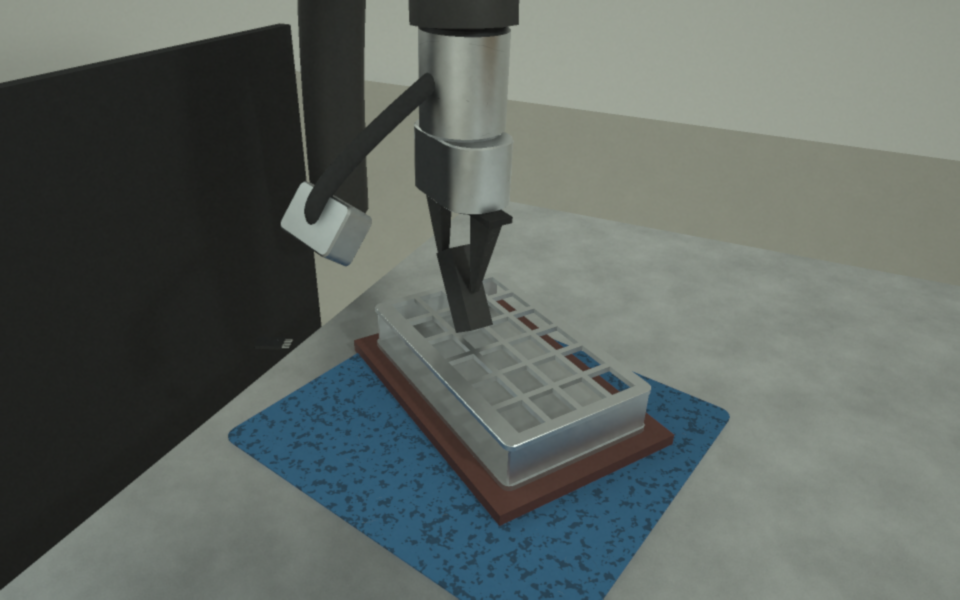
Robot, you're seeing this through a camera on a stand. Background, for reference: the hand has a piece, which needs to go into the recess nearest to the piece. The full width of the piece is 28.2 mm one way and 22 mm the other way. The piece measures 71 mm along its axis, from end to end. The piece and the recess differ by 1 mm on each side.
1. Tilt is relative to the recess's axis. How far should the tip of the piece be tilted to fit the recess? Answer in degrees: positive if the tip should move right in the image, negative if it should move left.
-15.4°
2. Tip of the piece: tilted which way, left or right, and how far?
15.4° to the right
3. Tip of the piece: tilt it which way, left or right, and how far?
15.4° to the left
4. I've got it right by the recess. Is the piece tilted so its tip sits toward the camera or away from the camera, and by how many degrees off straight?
Tip toward the camera, 29.2°
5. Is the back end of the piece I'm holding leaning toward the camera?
No.
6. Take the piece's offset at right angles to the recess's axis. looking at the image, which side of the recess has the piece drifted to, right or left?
left
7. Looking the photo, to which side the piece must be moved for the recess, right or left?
Right
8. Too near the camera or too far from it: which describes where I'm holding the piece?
Too near the camera.
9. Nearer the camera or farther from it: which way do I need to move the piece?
Farther from it.
